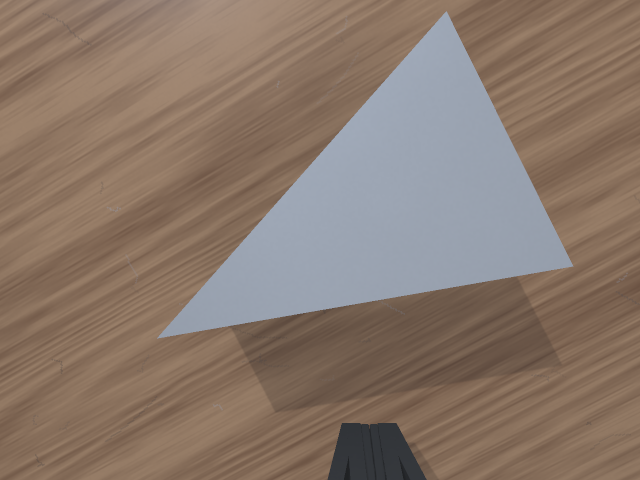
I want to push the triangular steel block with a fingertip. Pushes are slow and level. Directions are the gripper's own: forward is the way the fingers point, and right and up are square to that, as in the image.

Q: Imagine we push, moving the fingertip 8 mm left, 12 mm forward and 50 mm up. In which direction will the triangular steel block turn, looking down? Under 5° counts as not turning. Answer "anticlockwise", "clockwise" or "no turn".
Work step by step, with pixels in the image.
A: The push goes from (368, 437) to (334, 235).
In the image, it goes mostly up.
The center of mass is at (376, 205).
The push's line passes left of the center of mass.
Pushing up, left of the center of mass, turns it clockwise.
Answer: clockwise
